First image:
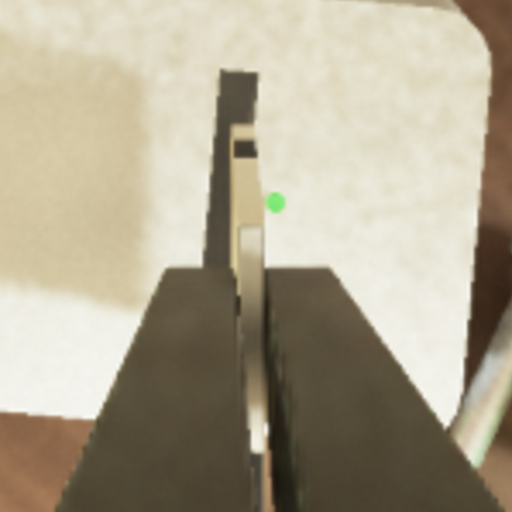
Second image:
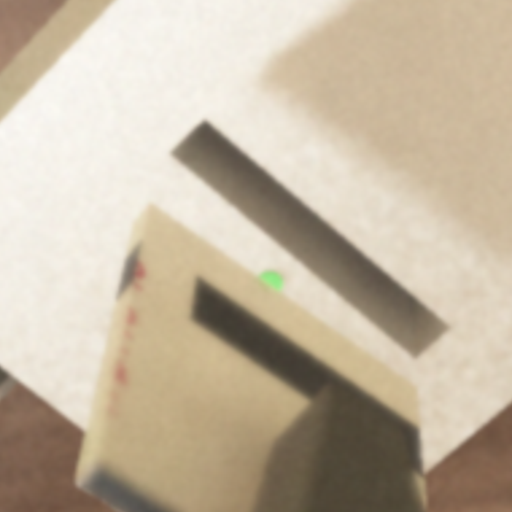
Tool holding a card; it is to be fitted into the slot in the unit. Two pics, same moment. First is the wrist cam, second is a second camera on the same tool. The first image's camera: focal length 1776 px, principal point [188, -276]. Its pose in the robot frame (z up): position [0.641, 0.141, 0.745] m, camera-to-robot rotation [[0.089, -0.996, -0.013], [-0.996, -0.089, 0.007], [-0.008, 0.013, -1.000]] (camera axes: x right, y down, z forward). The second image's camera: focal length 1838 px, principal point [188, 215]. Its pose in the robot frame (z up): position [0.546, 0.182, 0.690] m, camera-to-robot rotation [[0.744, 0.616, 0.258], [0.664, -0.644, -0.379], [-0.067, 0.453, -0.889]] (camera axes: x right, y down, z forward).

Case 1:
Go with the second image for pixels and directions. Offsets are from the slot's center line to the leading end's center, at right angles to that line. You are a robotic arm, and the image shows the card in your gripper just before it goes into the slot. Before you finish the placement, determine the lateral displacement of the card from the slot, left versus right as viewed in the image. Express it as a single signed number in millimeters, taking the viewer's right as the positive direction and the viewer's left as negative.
-2.5 mm

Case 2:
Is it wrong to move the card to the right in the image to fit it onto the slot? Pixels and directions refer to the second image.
No

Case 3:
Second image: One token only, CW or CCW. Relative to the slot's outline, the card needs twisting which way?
CW

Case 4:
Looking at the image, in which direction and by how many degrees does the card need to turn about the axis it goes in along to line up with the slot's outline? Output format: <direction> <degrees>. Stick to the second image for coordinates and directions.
clockwise 5

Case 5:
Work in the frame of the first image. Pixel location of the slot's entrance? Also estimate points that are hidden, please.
[228, 197]

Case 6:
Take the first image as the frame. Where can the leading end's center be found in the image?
[243, 249]

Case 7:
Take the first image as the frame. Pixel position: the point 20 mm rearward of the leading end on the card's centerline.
[248, 324]

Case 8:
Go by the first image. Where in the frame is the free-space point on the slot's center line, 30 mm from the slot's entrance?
[233, 296]

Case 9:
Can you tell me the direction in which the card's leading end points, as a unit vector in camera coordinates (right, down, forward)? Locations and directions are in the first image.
[0.01, -0.02, 1.00]

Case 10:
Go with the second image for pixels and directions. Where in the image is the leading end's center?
[277, 304]

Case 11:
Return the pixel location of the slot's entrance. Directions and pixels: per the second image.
[312, 242]

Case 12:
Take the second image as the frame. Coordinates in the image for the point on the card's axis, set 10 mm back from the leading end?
[273, 378]

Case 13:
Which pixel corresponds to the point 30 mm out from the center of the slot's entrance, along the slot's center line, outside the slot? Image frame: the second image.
[309, 468]

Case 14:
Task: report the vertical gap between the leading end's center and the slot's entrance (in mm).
10.2 mm

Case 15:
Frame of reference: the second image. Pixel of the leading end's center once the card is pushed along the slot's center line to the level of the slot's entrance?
[280, 238]

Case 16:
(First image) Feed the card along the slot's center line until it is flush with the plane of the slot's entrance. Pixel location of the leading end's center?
[241, 218]

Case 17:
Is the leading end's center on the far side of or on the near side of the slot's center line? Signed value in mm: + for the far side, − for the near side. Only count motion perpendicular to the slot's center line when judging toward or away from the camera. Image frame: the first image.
+2.2

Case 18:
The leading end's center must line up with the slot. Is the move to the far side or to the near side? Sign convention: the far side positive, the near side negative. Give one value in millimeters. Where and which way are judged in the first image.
-2.2

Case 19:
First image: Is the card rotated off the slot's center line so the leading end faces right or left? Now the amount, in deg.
0°

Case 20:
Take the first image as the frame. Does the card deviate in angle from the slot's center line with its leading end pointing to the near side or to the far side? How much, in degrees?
near side, 1°
